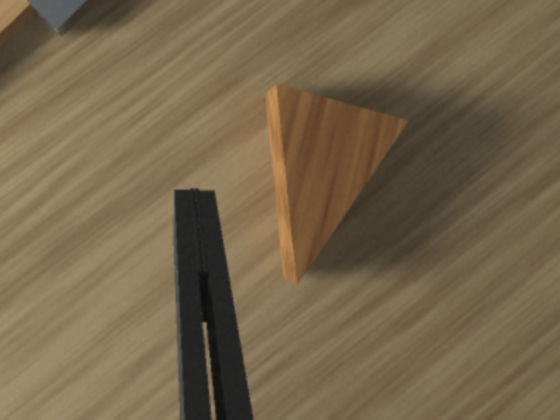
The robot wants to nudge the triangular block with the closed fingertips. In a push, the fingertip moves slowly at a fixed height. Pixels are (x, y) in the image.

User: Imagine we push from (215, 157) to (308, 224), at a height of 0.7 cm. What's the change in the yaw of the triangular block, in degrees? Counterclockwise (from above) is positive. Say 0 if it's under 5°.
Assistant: 27
